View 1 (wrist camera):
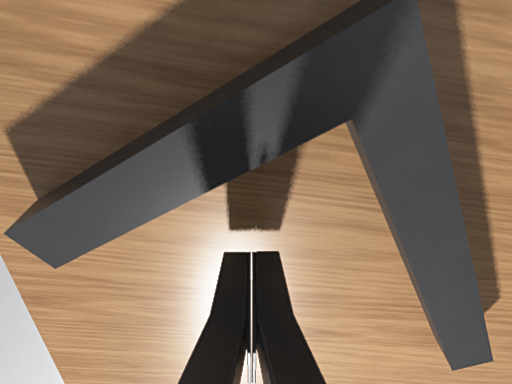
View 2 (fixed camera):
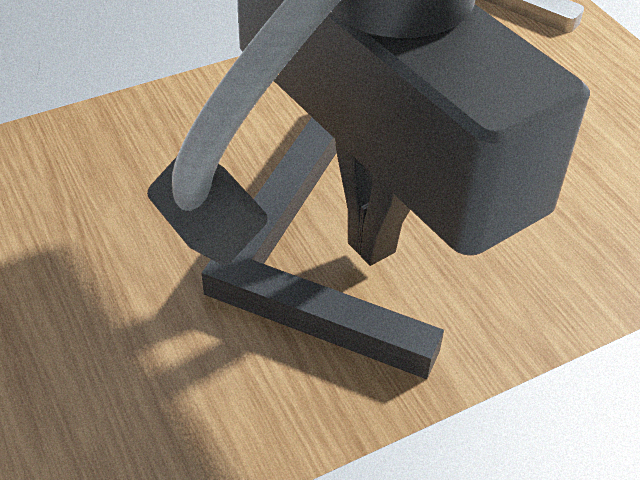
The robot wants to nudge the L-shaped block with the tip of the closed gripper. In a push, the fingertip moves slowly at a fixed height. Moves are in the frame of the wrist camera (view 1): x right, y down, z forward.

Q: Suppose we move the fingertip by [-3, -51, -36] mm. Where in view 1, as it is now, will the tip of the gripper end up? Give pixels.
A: [236, 61]

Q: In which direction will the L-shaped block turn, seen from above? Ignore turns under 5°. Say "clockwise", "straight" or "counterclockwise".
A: clockwise
